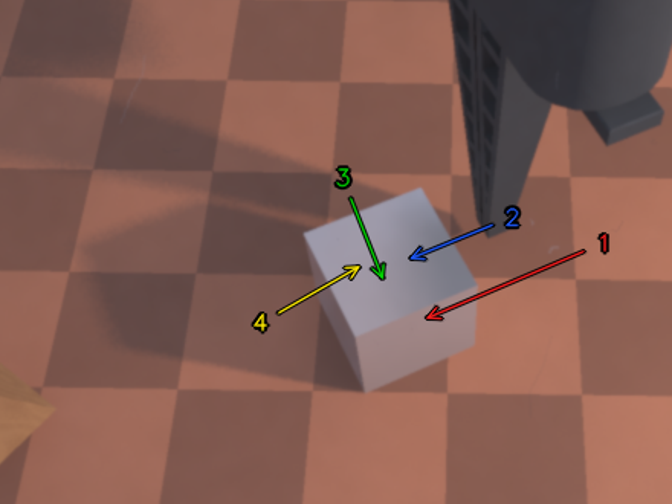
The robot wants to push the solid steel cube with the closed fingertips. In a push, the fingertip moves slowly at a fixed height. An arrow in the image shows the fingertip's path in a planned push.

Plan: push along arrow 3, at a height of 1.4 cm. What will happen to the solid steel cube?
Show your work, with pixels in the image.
The push goes from [350, 198] to [382, 277].
In the image, it goes mostly down.
The center of mass is at [392, 291]. Projected to the push's height, it's at [393, 303].
The push's line passes through the center of mass.
Pushing down, through the center of mass, slides it with almost no turn.
Answer: It slides along with almost no turn.
